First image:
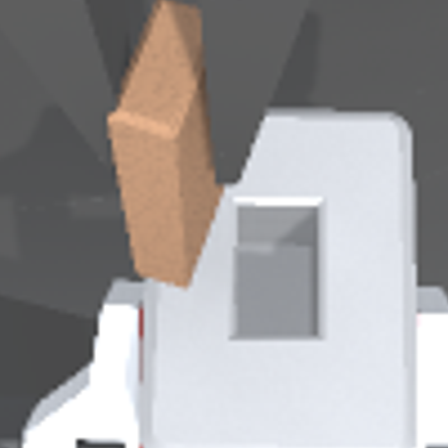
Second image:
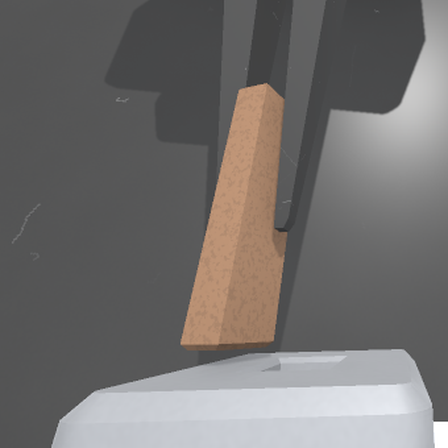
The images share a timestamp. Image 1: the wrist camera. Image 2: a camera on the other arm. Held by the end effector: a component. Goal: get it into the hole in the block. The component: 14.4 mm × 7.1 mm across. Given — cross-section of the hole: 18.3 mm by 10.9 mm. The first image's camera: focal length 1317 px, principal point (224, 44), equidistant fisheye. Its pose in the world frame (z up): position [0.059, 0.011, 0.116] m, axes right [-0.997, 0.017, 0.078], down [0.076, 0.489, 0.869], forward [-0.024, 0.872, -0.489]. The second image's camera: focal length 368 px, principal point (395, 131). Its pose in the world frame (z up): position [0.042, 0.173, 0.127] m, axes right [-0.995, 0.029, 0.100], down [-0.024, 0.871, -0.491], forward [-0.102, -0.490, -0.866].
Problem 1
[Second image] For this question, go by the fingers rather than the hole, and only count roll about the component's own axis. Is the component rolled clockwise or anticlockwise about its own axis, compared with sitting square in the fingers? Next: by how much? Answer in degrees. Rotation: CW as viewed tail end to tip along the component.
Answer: clockwise, 17.1 deg
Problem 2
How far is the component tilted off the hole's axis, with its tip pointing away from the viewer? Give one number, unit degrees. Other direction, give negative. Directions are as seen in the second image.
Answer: -1.2
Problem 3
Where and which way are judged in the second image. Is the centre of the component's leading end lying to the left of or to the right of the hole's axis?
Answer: left
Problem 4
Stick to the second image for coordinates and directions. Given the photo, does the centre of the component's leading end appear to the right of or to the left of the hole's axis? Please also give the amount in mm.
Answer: left, 11.1 mm
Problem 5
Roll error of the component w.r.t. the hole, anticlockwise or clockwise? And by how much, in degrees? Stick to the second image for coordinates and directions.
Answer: clockwise, 17.1 deg
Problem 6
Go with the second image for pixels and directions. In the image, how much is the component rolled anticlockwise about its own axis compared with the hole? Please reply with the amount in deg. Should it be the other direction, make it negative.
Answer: -17.1
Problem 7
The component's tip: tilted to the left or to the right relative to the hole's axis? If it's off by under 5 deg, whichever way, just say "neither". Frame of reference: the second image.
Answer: neither
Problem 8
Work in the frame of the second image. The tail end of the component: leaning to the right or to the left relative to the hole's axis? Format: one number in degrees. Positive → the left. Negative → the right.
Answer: -1.2
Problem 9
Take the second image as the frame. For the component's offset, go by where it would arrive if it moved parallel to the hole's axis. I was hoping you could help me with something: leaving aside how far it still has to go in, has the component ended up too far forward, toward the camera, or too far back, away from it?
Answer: back
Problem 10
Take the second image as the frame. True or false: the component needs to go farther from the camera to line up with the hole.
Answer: False
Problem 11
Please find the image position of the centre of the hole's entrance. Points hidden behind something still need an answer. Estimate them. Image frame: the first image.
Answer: (276, 267)
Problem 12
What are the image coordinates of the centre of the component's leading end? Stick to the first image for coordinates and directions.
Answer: (180, 234)
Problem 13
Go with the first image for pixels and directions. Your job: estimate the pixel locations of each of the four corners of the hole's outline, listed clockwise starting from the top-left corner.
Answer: (237, 202), (318, 204), (317, 335), (233, 333)
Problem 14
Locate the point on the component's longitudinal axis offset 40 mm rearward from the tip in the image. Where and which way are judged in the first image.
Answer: (169, 104)
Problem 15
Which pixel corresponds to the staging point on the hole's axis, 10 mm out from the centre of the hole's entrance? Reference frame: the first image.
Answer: (278, 244)
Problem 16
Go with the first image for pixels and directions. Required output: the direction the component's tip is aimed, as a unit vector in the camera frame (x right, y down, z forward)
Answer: [0.00, 0.47, 0.88]
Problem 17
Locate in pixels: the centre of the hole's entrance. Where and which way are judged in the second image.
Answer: (300, 362)
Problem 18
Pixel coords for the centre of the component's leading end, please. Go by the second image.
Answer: (229, 348)
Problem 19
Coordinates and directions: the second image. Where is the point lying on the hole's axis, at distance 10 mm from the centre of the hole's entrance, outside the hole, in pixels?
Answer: (305, 293)
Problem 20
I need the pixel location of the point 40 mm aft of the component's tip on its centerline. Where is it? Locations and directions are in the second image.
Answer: (266, 137)
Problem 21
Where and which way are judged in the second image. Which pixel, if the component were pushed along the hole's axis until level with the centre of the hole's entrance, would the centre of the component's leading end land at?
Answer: (227, 362)
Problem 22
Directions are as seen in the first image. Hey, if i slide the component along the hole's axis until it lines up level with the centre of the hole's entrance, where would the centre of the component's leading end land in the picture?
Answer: (181, 239)
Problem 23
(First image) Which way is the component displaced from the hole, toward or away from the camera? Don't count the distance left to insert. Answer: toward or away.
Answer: away
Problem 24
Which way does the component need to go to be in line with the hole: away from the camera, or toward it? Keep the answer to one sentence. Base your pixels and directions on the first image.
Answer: It needs to go toward the camera.
